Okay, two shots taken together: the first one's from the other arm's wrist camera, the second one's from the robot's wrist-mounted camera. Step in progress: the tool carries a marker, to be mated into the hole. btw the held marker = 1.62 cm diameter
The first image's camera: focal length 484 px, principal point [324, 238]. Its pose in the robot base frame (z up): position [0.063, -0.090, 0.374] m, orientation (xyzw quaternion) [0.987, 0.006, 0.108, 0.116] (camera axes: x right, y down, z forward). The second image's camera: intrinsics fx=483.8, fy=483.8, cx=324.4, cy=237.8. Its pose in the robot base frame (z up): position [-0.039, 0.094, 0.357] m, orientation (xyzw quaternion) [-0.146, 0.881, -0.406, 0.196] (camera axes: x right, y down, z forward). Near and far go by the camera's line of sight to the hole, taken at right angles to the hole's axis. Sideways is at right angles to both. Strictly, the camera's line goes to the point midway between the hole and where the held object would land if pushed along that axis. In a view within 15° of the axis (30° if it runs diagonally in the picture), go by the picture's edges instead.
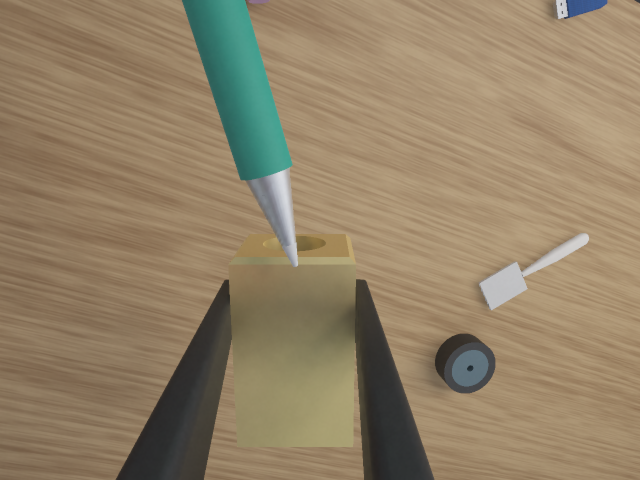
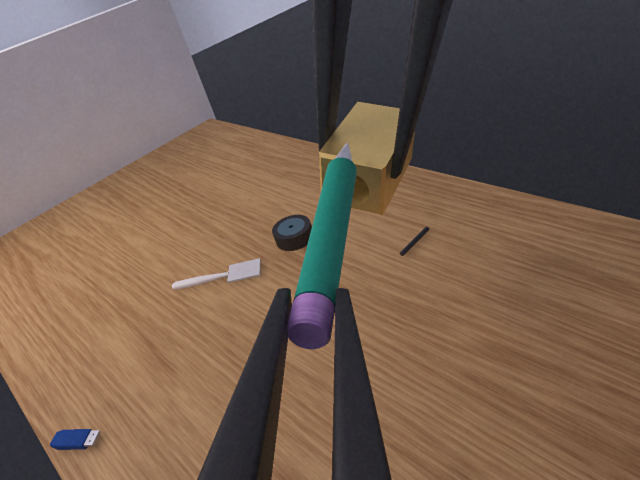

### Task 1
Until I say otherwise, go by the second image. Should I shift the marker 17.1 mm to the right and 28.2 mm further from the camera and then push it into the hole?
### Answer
No. Tilt the marker's rear end 11.4° to the left and 10.8° further from the camera, pivoting on its leading end. Then make that move, and push it straight in.
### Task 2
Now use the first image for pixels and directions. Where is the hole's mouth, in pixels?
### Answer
[294, 243]
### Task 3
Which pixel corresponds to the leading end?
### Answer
[295, 265]
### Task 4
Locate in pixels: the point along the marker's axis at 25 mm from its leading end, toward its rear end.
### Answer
[272, 190]
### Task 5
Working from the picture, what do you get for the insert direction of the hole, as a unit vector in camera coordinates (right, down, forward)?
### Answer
[0.00, 0.97, 0.24]
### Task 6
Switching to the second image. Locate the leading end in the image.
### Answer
[347, 144]
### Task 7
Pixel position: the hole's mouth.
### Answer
[351, 189]
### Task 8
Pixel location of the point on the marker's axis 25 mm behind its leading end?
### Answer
[342, 165]
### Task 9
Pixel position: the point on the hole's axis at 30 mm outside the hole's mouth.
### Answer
[333, 217]
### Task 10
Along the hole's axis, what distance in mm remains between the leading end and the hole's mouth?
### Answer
1.0 mm
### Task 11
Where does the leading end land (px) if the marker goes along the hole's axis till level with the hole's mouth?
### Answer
[347, 143]
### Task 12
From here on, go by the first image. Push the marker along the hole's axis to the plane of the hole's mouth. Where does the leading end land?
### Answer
[295, 268]
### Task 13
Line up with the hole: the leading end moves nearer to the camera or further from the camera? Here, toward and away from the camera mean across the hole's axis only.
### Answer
Further
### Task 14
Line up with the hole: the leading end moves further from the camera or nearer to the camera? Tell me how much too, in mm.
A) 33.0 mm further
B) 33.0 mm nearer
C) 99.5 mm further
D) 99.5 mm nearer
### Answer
A
